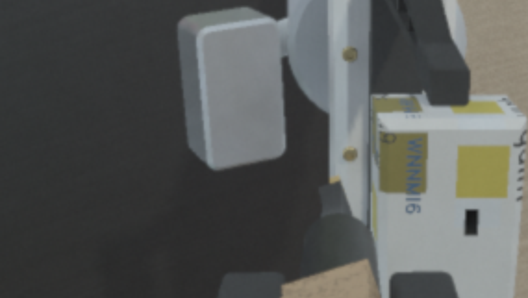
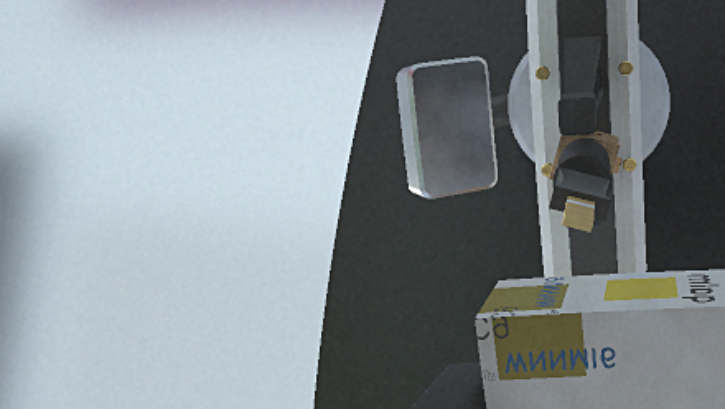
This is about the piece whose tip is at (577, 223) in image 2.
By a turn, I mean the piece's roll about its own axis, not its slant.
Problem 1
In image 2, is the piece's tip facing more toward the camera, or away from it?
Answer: toward
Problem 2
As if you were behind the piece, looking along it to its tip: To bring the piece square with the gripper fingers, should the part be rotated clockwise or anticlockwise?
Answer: clockwise
